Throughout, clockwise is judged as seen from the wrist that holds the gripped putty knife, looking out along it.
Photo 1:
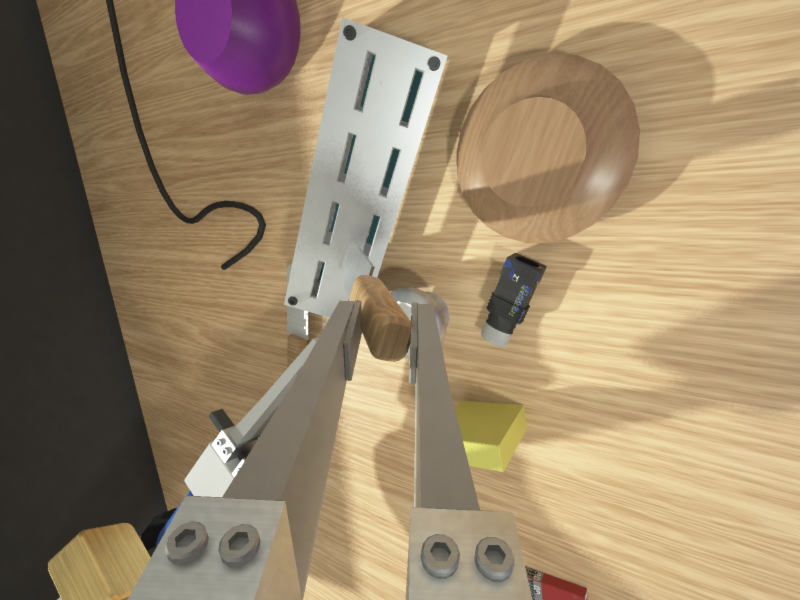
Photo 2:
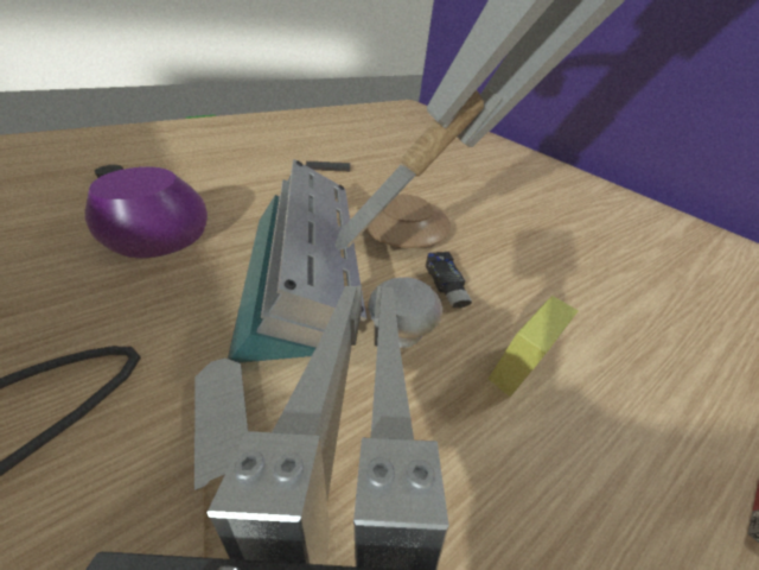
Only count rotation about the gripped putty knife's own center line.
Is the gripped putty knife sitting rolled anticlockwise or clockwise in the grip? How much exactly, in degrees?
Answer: clockwise, 16.4 degrees
